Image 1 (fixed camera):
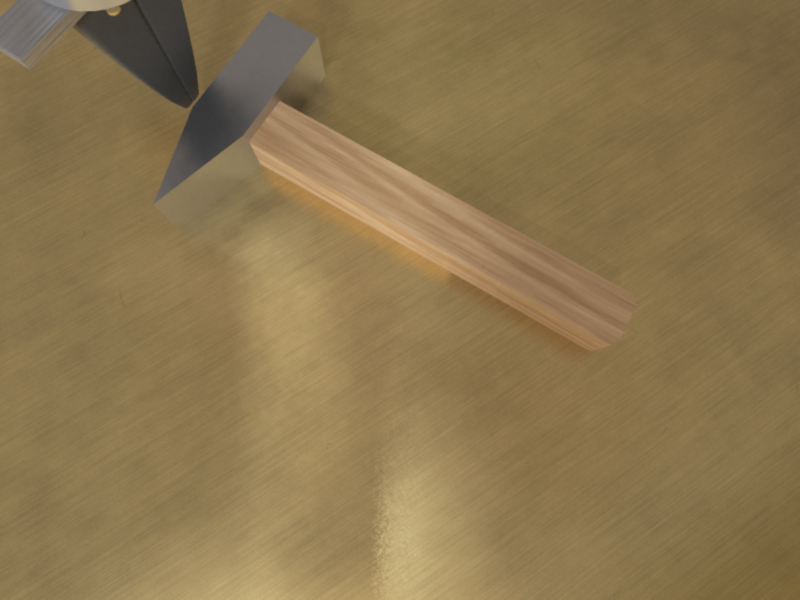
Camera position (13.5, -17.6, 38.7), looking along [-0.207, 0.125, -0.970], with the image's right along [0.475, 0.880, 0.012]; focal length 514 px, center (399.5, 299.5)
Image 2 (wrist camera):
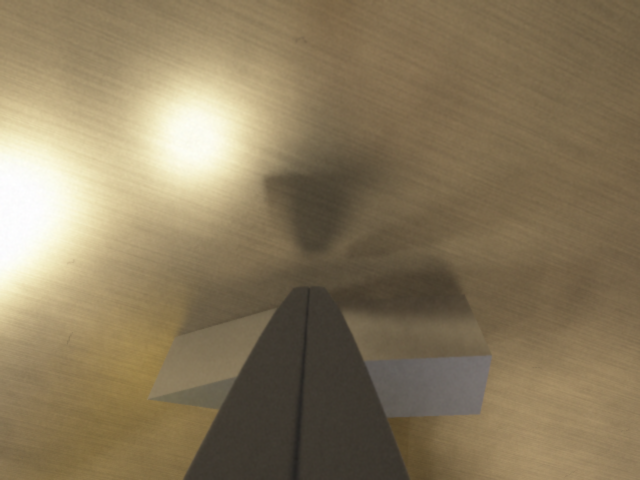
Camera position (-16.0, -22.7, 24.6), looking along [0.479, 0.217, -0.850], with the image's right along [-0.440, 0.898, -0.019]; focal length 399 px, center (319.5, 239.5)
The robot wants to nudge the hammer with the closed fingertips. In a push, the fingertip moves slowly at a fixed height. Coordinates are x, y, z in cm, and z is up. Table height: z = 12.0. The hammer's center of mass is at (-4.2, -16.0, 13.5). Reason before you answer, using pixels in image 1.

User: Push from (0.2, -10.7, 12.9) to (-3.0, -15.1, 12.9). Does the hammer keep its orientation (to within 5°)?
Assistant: Center of mass: (267, 121)
Path: (390, 150) to (293, 137)
Looking along the push, its line passes 0.4 cm left of the center of mass.
The fingertip meets that side 67° from head-on, so it slides along it, and the force ends up left of the center of mass.
That turns it clockwise.
Answer: No
